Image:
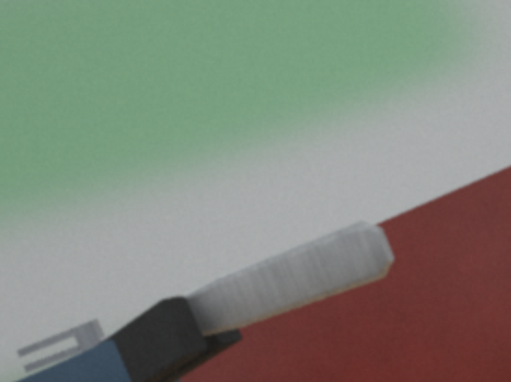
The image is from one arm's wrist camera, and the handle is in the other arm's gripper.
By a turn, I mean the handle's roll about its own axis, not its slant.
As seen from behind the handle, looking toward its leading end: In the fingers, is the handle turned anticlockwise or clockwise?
Clockwise
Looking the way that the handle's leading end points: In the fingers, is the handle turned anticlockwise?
No
